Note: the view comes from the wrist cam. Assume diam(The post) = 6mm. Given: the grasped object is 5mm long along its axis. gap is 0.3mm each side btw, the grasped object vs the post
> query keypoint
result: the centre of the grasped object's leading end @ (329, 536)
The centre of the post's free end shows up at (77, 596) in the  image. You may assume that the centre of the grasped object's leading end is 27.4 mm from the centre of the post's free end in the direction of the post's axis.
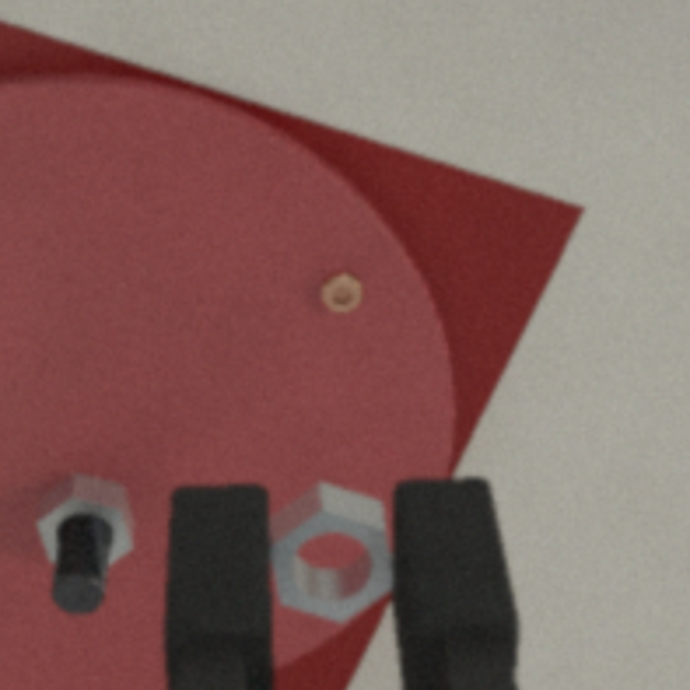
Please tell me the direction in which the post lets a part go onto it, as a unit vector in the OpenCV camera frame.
[-0.03, -0.59, 0.81]
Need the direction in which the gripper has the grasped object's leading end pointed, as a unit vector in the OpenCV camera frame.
[-0.02, -0.49, 0.87]
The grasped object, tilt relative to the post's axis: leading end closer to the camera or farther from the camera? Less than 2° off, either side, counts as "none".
farther
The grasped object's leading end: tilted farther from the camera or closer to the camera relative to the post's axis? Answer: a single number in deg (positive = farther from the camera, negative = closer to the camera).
7
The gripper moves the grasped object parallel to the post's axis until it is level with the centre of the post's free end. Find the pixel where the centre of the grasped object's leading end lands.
(317, 367)
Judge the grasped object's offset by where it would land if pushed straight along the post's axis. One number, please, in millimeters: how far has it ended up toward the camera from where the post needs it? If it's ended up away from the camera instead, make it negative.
+30.0 mm
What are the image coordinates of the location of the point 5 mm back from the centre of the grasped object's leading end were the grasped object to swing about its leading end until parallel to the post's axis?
(332, 572)
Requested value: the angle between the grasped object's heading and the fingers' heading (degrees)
7
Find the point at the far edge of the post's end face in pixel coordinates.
(78, 616)
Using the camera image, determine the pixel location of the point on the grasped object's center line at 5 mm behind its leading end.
(332, 566)
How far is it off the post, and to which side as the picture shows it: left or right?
23.8 mm to the right
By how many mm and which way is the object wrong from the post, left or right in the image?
23.8 mm right
